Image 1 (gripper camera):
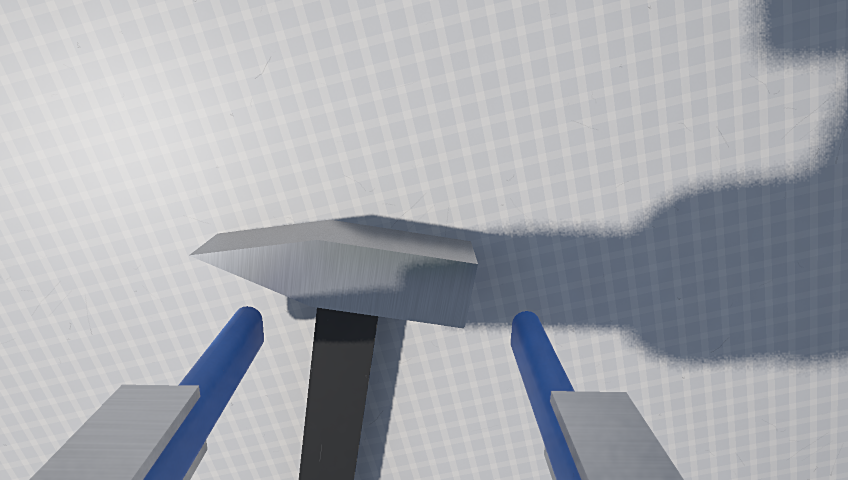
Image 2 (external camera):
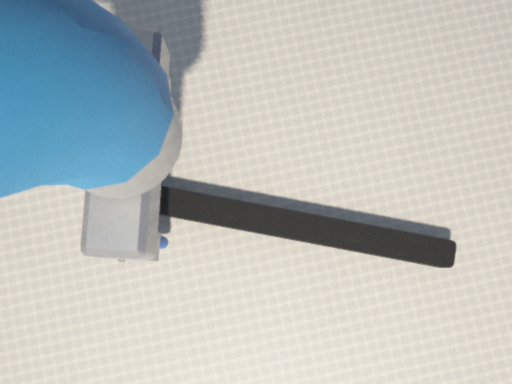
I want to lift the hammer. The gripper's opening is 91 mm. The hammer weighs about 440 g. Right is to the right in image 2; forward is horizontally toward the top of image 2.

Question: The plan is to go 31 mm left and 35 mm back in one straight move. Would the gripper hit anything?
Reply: Yes.
